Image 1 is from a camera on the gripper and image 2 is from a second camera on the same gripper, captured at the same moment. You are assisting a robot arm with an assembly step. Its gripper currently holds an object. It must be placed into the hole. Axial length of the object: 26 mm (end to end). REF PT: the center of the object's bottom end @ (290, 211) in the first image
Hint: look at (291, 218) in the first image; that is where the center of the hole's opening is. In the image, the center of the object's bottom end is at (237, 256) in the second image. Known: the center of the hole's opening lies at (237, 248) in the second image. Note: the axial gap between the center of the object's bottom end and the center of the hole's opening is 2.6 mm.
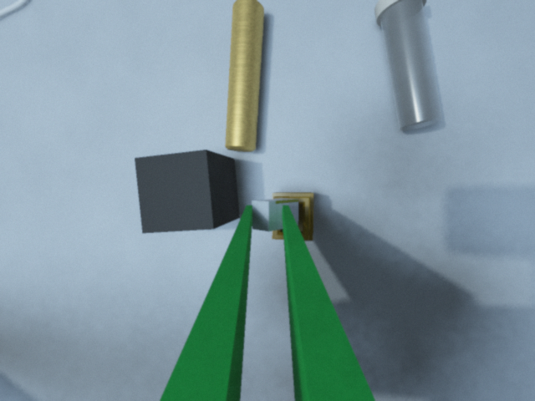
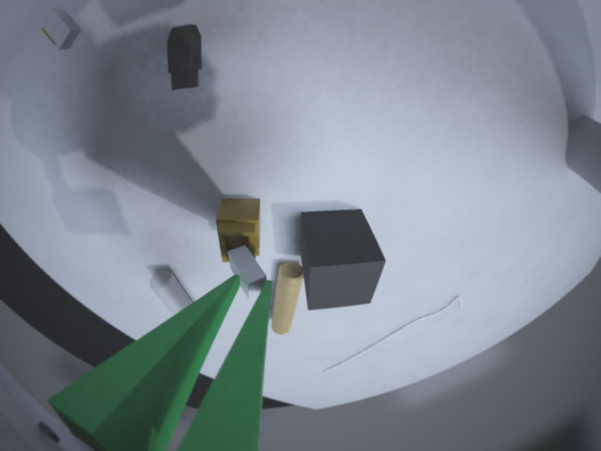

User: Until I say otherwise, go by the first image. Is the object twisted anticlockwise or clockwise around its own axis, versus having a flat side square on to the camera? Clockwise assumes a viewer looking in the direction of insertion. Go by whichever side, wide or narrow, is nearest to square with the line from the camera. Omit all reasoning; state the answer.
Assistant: Clockwise
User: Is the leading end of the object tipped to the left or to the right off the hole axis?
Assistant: Right
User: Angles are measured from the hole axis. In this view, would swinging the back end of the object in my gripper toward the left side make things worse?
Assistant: Yes
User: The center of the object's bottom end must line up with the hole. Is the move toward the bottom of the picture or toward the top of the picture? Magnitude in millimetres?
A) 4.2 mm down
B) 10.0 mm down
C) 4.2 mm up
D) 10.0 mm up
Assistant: A
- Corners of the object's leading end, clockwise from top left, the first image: (282, 198), (298, 199), (298, 225), (282, 223)
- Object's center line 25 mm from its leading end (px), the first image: (261, 215)
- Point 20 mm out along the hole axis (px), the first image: (287, 223)
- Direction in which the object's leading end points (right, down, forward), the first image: [0.63, -0.05, 0.77]
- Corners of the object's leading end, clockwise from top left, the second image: (227, 250), (245, 244), (246, 262), (230, 268)
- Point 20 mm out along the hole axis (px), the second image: (233, 275)
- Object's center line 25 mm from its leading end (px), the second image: (257, 287)
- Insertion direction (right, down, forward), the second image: [-0.09, -0.62, 0.78]
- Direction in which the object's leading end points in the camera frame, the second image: [-0.56, -0.55, 0.62]
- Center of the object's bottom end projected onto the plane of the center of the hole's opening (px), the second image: (237, 253)
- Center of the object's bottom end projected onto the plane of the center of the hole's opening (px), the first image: (290, 211)
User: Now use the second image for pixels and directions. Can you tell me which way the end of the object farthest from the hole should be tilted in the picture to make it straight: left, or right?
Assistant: Left
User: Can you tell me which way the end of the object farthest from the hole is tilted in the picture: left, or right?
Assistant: Right
